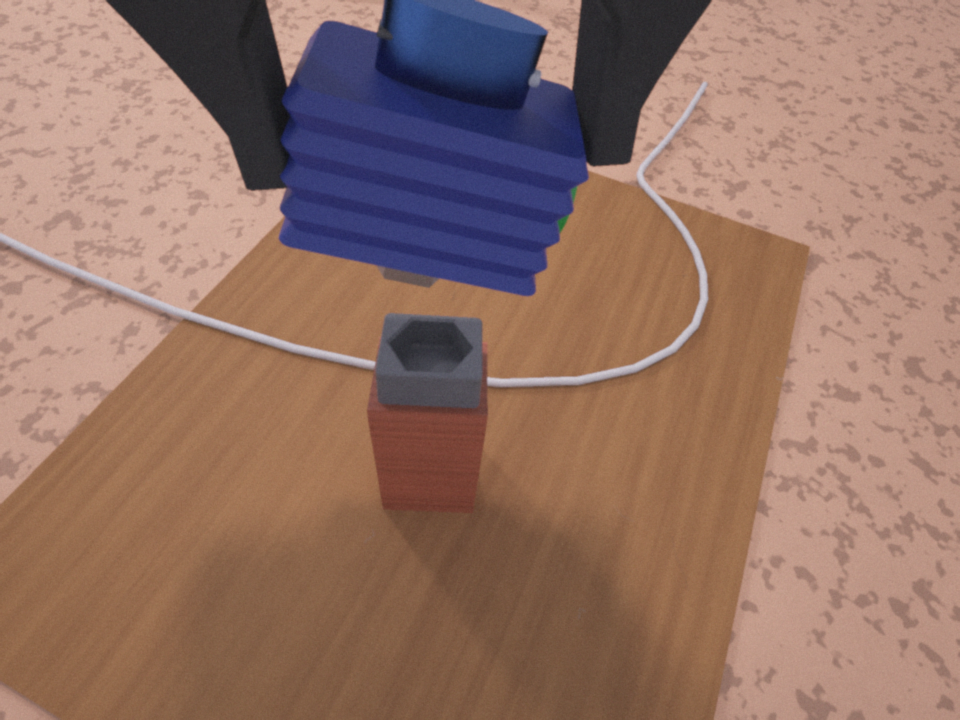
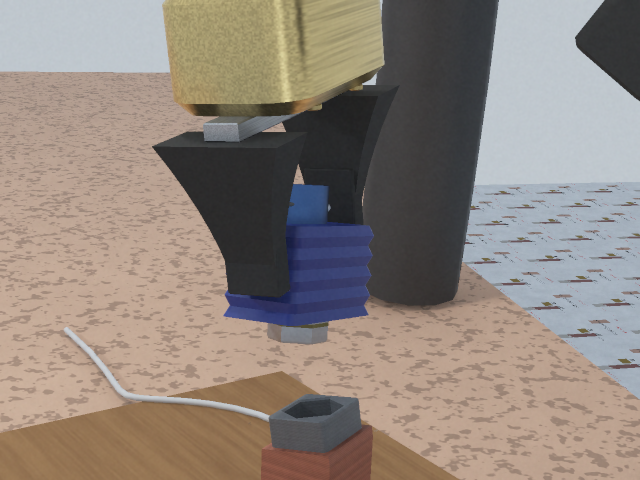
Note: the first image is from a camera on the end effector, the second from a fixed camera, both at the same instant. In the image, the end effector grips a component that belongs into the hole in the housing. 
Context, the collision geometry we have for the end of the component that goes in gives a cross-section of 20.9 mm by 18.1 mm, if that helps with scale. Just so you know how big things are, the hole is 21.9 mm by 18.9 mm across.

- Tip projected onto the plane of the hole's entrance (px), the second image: (305, 412)
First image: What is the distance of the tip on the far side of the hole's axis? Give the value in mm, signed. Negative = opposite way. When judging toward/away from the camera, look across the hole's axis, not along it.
0.5
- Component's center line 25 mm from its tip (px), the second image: (301, 268)
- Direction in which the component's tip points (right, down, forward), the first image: [-0.26, 0.62, 0.74]
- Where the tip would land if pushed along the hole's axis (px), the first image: (411, 342)
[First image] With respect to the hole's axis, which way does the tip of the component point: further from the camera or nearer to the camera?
Further
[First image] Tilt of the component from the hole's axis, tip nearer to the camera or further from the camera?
Further
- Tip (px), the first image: (410, 257)
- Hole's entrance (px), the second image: (313, 407)
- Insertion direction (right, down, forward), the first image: [-0.07, 0.71, 0.70]
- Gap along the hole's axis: 26.3 mm
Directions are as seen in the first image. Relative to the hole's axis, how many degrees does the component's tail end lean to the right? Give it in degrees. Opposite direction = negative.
11
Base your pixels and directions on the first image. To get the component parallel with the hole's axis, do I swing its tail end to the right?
No
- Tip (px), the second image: (296, 340)
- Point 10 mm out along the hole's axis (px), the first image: (432, 314)
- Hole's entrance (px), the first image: (431, 343)
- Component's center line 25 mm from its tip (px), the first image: (432, 162)
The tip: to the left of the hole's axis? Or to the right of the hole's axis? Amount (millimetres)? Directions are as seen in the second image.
Left, 3.1 mm
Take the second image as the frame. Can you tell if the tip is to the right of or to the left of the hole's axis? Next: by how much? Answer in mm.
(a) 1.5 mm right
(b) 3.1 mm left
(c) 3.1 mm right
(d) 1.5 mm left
b
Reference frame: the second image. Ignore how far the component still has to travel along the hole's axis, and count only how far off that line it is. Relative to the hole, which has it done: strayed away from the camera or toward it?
toward
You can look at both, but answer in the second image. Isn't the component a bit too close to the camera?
Yes
